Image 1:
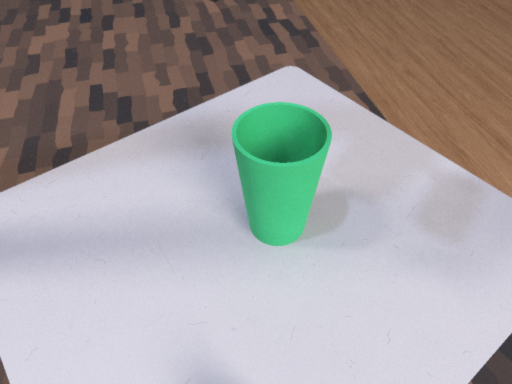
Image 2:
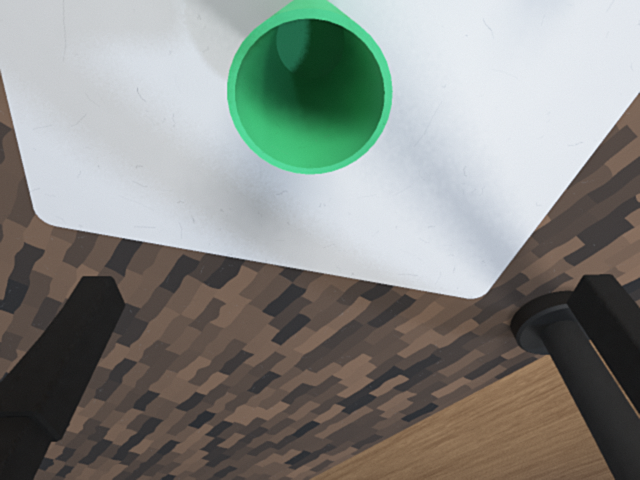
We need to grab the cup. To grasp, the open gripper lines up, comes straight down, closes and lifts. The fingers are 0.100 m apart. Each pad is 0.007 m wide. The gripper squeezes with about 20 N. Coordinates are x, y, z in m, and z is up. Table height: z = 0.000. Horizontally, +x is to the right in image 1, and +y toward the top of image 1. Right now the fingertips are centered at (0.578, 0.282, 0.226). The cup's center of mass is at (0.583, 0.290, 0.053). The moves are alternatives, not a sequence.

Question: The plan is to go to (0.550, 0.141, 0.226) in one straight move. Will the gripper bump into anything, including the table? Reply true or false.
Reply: false

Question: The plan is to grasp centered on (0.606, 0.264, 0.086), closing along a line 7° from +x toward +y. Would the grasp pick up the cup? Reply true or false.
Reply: false
